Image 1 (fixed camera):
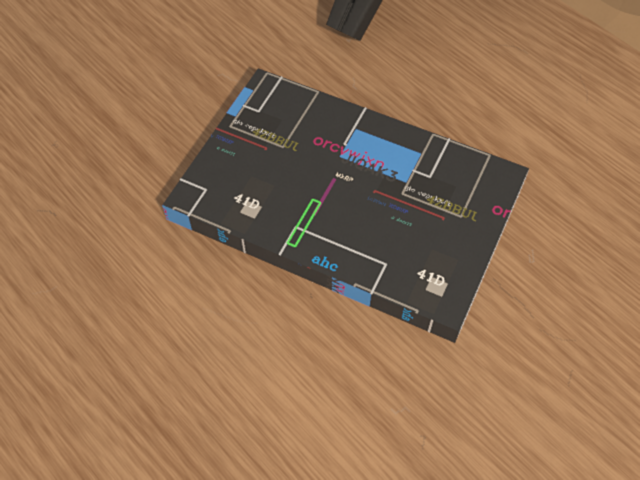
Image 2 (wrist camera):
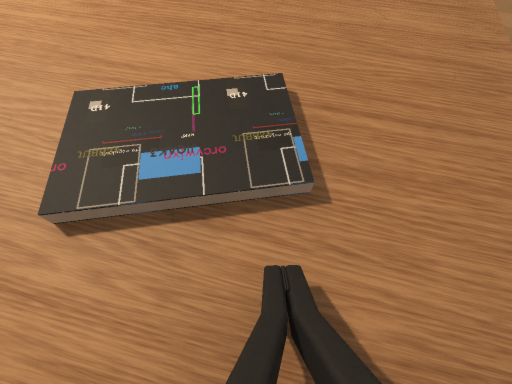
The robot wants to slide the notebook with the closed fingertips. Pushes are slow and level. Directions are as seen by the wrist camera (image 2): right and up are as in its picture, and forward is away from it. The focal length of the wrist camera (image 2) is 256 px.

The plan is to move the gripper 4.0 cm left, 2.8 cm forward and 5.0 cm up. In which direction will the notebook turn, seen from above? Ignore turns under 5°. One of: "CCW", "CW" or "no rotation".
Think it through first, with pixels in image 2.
The push goes from (282, 278) to (201, 166).
In image 2, it goes mostly up.
The center of mass is at (183, 138).
The push's line passes through the center of mass.
Pushing up, through the center of mass, slides it with almost no turn.
Answer: no rotation

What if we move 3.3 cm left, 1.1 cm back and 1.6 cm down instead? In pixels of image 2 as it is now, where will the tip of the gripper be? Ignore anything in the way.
(197, 329)
